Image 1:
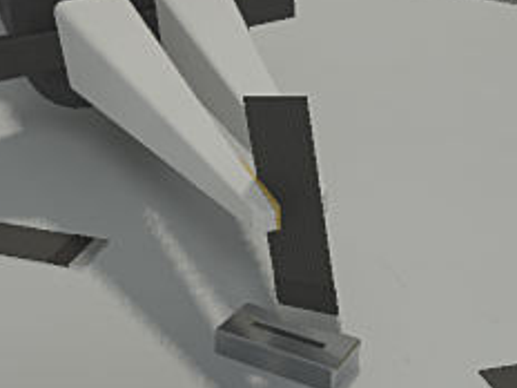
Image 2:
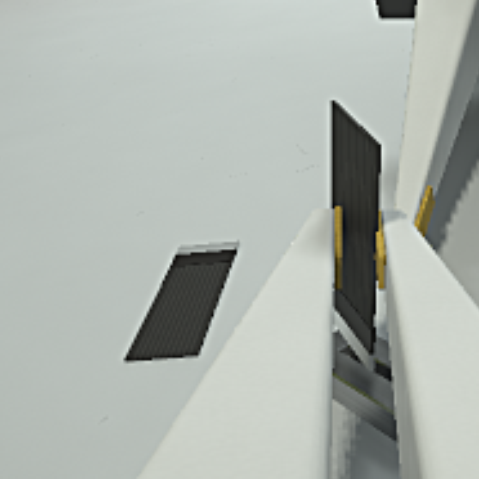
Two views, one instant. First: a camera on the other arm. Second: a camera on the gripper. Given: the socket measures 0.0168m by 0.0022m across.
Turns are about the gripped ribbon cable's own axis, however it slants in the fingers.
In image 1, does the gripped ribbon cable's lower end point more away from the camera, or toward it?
away
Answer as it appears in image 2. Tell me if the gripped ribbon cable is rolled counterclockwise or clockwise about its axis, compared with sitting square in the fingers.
counterclockwise
